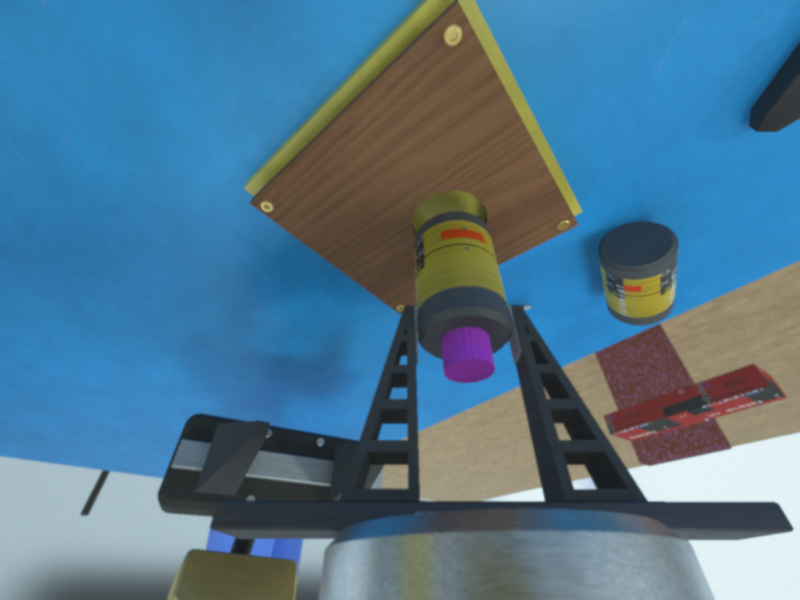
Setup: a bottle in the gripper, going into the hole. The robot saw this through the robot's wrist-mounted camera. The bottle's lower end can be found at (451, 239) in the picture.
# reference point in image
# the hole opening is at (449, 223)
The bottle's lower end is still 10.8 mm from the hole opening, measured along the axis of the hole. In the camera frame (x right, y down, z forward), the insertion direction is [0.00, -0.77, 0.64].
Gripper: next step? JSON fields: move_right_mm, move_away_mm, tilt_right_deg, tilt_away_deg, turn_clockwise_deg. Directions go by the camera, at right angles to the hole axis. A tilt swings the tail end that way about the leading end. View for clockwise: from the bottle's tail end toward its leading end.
{"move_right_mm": 0.0, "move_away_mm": -0.5, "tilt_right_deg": 0, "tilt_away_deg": 0, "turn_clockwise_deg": 0}
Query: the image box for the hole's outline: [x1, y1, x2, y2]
[411, 190, 486, 251]
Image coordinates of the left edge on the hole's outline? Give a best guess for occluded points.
(412, 229)
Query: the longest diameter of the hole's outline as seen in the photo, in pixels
76
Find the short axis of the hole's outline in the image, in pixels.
60
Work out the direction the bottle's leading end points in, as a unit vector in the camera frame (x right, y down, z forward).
[0.00, -0.77, 0.64]
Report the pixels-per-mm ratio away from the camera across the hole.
1.7
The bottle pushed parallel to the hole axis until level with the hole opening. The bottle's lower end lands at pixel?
(449, 224)
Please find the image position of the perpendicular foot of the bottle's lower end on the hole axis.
(451, 238)
